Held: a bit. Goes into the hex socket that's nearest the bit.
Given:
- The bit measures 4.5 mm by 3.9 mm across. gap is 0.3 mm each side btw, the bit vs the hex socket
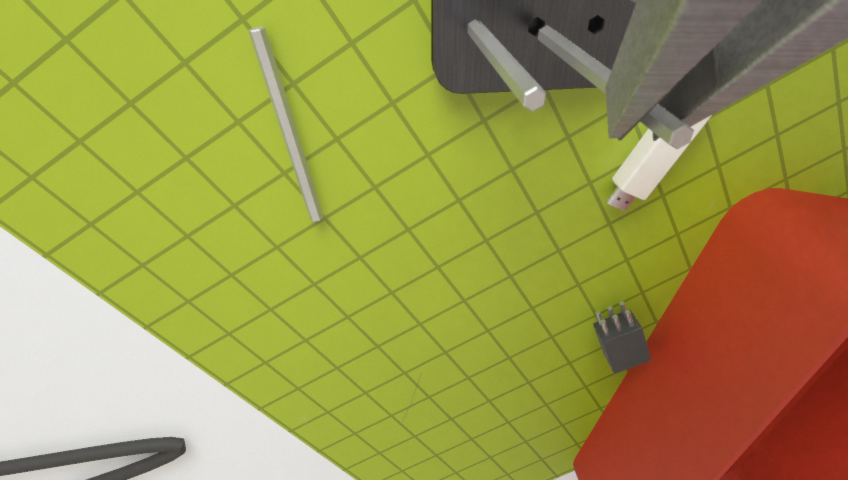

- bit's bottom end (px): [545, 34]
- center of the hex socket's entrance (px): [536, 26]
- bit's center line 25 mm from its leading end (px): [588, 66]
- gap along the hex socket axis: 8.2 mm
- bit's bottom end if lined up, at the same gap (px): [545, 34]
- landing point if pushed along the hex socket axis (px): [536, 26]
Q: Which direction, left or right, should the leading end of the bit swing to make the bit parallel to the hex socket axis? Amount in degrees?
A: 4° right
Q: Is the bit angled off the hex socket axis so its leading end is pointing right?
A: no
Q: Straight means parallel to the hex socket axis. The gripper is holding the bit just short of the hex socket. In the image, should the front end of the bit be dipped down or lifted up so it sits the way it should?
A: down
